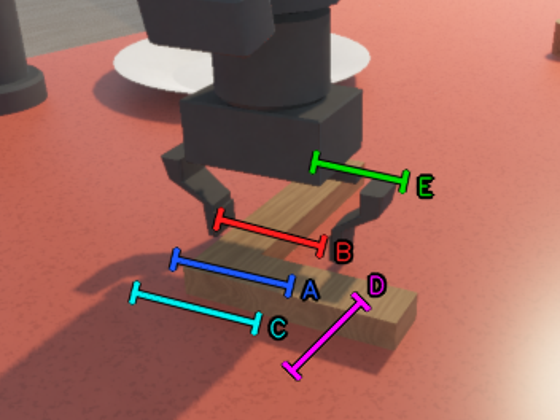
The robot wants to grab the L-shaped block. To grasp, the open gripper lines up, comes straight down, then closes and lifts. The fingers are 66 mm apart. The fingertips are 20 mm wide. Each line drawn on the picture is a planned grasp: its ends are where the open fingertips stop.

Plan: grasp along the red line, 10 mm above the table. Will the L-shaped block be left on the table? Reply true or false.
false
